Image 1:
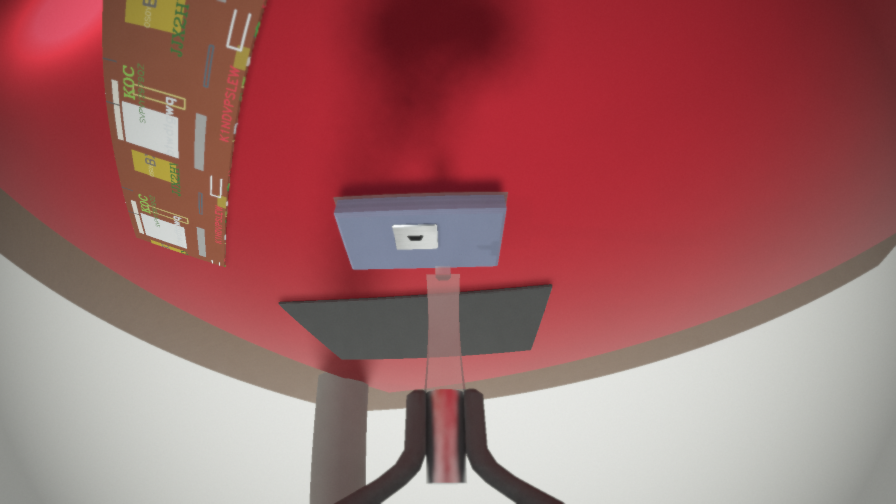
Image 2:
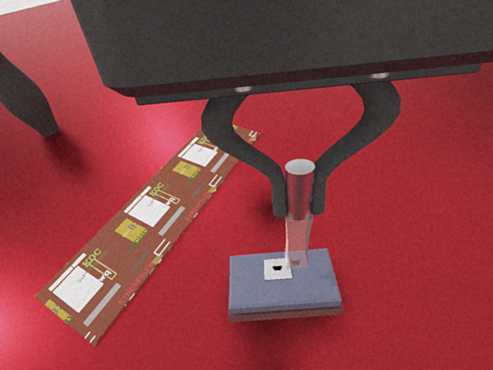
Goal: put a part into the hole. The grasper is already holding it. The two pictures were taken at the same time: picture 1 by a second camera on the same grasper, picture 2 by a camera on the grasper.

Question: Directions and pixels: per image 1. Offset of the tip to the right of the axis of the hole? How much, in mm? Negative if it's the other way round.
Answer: 10.1
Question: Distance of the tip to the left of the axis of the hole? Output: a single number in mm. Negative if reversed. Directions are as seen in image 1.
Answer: -10.1
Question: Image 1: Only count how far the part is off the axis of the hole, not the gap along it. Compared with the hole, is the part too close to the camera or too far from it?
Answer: Too far
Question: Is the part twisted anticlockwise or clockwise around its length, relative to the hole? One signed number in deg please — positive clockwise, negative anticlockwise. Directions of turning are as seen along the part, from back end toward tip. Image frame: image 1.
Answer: 1
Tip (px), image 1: (443, 267)
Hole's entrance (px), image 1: (415, 238)
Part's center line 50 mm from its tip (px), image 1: (445, 403)
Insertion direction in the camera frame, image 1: [-0.03, -0.76, 0.65]
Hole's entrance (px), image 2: (277, 268)
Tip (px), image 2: (295, 267)
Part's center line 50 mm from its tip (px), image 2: (298, 208)
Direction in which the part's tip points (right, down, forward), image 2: [0.09, 0.72, 0.69]
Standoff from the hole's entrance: 9.9 mm
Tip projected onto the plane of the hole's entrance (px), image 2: (295, 275)
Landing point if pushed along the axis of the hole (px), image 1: (442, 247)
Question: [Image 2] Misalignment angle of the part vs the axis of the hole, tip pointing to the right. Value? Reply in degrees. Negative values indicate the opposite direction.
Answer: 1
